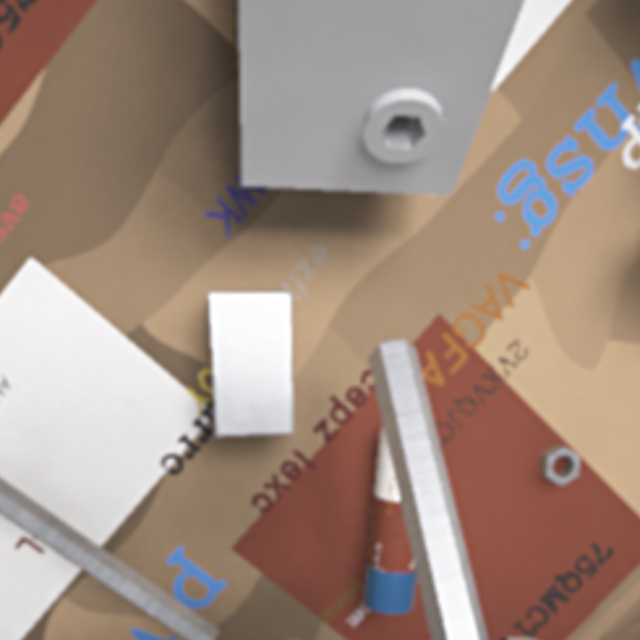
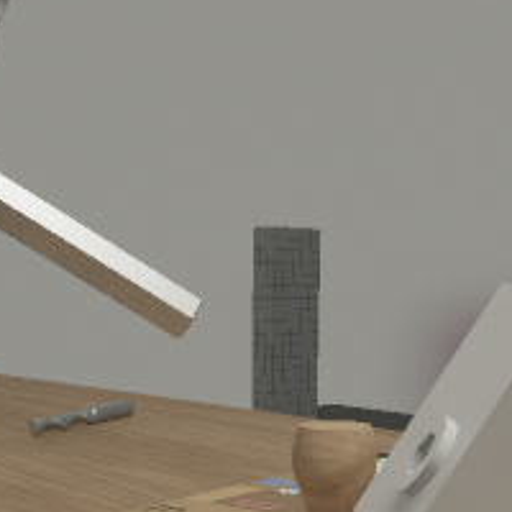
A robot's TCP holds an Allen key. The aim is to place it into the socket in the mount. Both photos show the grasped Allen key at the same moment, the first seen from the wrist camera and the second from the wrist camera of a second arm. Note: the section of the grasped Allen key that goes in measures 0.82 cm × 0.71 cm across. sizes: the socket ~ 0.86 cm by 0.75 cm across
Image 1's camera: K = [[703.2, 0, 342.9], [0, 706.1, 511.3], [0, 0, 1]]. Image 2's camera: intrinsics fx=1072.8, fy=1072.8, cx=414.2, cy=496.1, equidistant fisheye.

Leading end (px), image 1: (391, 350)
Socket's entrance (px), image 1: (403, 132)
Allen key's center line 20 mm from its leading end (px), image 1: (417, 460)
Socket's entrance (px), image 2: (421, 452)
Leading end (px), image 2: (190, 320)
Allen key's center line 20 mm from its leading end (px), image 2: (87, 256)
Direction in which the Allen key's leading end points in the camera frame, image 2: [0.78, 0.48, 0.39]
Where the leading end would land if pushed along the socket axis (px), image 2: (408, 459)
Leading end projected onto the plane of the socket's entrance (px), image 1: (374, 140)
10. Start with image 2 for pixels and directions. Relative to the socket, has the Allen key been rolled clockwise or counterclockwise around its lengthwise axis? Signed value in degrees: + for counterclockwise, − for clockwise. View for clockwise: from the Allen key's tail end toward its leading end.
10
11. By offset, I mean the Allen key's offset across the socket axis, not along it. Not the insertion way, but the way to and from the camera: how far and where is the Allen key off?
5 mm too far from the camera
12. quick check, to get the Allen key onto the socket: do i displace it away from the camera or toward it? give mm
toward the camera, 5 mm
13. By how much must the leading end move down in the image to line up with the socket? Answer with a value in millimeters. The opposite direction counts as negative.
-2
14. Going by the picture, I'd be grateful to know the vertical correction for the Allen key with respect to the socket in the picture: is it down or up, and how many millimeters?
Up, 2 mm
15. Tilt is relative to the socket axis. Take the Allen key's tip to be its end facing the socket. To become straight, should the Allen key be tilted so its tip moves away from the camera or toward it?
It should be tilted so its tip moves toward the camera.
